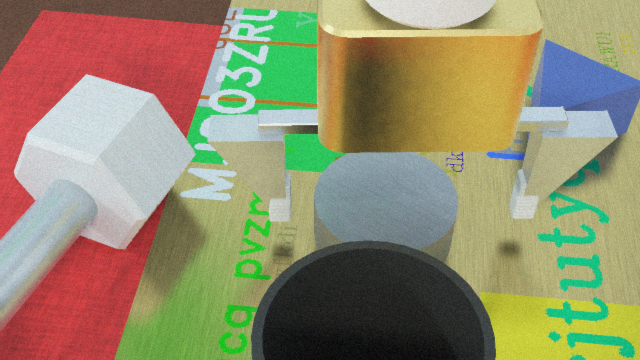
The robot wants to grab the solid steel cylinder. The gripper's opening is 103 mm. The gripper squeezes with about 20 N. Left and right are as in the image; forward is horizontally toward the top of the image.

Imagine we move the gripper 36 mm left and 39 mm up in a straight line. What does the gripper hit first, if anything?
Nothing
